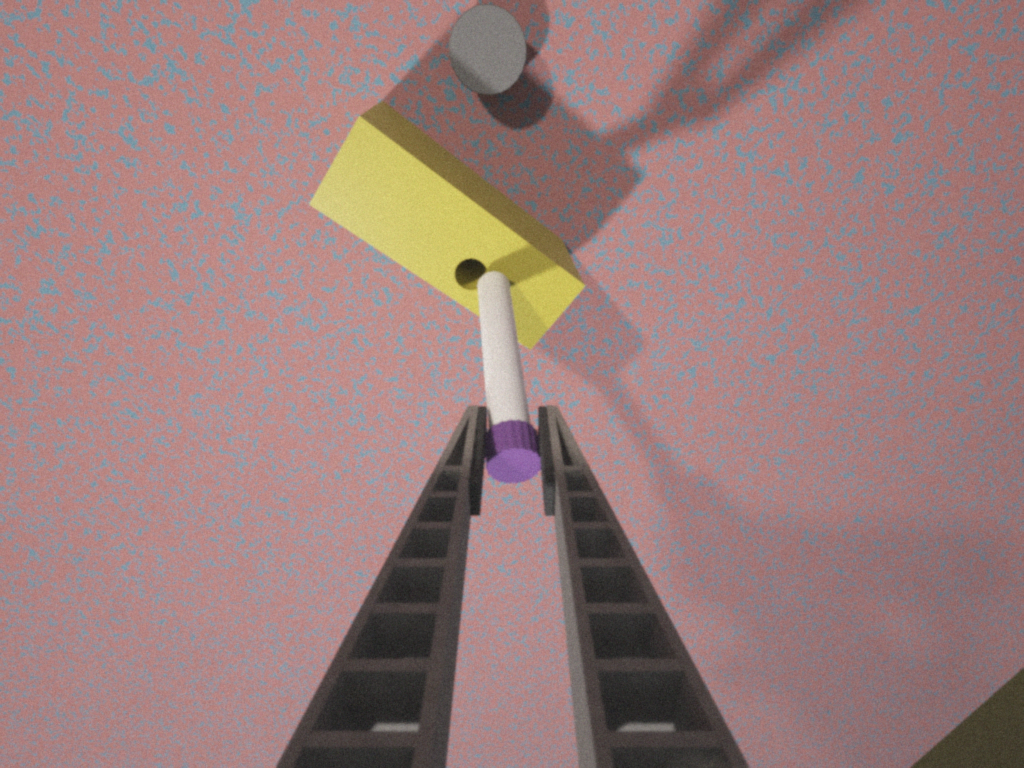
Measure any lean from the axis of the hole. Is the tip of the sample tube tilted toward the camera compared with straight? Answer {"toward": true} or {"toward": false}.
{"toward": true}

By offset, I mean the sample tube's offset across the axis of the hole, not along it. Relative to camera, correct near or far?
Near

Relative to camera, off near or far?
Far

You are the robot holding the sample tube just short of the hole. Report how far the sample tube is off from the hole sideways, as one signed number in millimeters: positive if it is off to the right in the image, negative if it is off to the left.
+7 mm

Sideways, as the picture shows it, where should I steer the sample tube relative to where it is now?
Further left

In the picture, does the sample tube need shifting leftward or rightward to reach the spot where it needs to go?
It needs shifting leftward.
